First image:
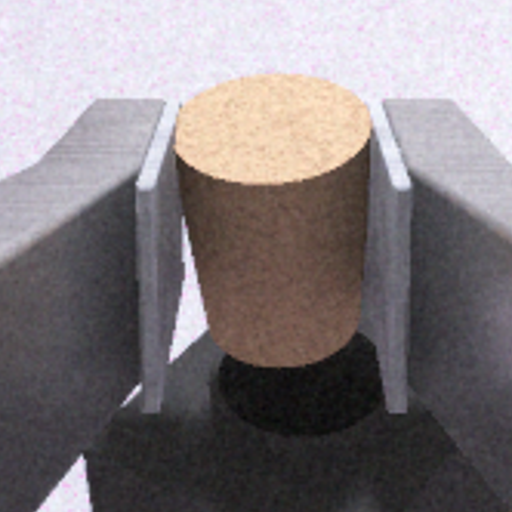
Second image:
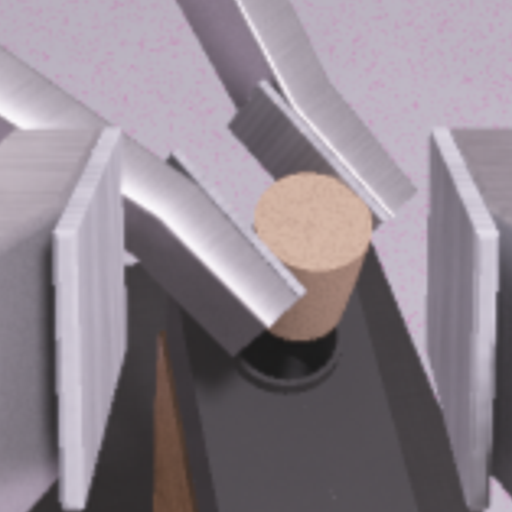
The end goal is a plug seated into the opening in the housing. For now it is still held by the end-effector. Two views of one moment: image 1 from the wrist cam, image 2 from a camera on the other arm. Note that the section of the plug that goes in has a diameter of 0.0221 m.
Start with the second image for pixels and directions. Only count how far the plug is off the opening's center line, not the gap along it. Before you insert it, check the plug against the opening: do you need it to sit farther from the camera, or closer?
Closer

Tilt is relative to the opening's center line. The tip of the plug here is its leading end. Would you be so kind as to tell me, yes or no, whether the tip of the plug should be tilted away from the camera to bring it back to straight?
Yes

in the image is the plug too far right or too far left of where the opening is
too far right

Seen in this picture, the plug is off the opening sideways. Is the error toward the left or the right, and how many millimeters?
Toward the right, 1.1 mm
